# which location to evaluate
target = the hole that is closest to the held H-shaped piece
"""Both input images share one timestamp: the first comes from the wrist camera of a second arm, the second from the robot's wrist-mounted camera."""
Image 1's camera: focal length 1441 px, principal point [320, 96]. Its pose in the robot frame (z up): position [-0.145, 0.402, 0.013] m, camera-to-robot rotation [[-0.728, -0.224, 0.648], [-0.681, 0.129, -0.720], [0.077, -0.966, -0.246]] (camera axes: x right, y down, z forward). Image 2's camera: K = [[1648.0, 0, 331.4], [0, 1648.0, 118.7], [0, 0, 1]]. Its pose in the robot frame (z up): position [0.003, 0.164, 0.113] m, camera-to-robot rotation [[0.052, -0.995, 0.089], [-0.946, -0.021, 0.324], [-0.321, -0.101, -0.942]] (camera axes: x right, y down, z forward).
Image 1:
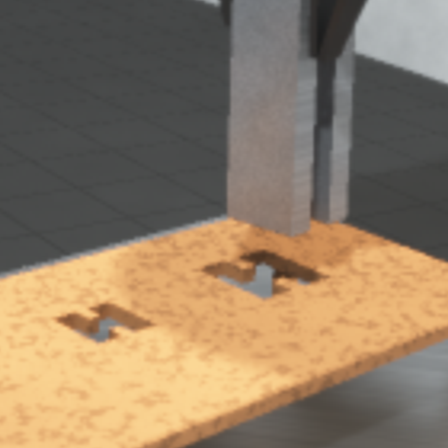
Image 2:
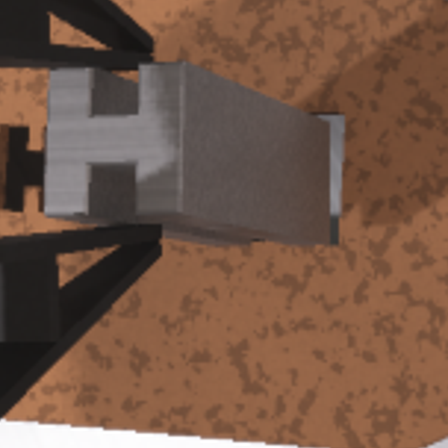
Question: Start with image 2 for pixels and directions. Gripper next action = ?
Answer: Swing the held H-shaped piece's back end 2° down in the image, pivoting on its tip. Twist it 3° clockwise, as seen from its back end. Shift the held H-shaped piece 1.1 mm up in the image and 3.1 mm away from the camera. Then slide it straight in.

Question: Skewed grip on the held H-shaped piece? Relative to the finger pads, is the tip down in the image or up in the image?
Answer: down
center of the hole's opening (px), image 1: [264, 273]
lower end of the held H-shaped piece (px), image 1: [286, 219]
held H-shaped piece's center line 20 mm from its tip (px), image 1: [291, 103]
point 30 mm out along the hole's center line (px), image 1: [276, 102]
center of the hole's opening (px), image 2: [279, 177]
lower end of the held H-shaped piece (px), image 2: [273, 185]
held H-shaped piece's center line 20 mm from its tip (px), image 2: [205, 165]
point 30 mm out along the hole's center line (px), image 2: [180, 157]
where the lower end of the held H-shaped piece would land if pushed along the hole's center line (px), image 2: [301, 190]
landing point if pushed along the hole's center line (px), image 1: [282, 272]

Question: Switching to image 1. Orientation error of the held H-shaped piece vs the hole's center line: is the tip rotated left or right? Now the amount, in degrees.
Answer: 2° right

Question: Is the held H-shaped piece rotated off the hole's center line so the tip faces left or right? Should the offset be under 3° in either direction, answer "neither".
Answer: neither
